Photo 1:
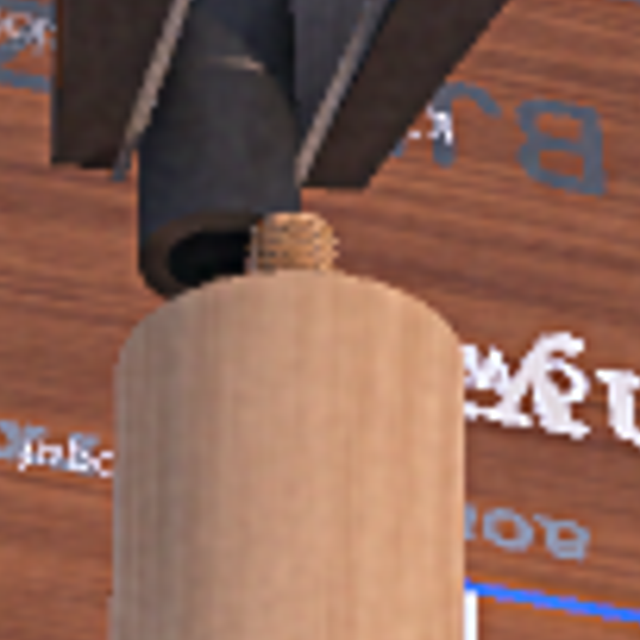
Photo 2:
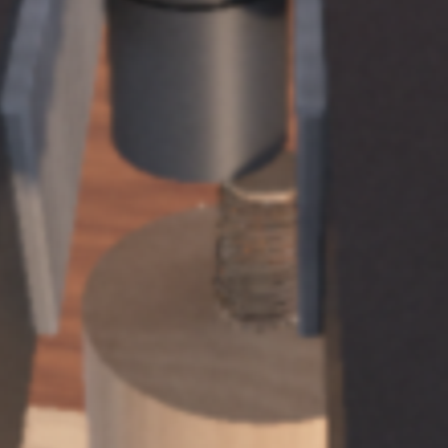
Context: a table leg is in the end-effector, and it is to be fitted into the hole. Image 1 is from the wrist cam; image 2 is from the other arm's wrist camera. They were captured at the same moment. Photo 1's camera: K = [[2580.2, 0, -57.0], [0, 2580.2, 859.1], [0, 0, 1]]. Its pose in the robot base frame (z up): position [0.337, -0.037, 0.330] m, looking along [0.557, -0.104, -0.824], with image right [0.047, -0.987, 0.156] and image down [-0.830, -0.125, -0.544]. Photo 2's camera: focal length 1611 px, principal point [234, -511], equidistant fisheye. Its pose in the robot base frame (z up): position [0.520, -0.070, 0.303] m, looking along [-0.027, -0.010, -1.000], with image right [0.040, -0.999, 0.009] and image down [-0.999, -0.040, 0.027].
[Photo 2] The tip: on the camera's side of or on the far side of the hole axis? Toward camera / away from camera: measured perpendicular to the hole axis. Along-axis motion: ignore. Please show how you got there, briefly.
Photo 2: tip at [265, 169], hole at [200, 132]
Photo 1: tip at [291, 236], hole at [219, 260]
Let g be the gap along the axis, d the offset away from photo 2's camera, and s the offset to the right in photo 2
s ≈ 4.2 mm
In photo 2 it looks 2.5 mm out along the axis: 0.83 g - 0.56 d + 0.01 s = 2.5
In photo 1 it looks -1.4 mm out along the axis: 0.8 g + 0.58 d + 0.15 s = -1.4
Solving: g = 0.3 mm, d = -3.9 mm
Answer: camera's side
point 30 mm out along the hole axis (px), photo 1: [227, 633]
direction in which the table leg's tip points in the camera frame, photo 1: [0.07, -0.91, 0.40]
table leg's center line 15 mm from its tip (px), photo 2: [256, 341]
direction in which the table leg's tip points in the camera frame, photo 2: [0.03, -0.98, -0.21]
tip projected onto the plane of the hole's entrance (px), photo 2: [265, 165]
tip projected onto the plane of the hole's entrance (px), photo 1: [291, 233]
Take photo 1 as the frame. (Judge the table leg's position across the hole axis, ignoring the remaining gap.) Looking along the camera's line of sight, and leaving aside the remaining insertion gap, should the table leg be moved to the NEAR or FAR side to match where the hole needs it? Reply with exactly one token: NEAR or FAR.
FAR
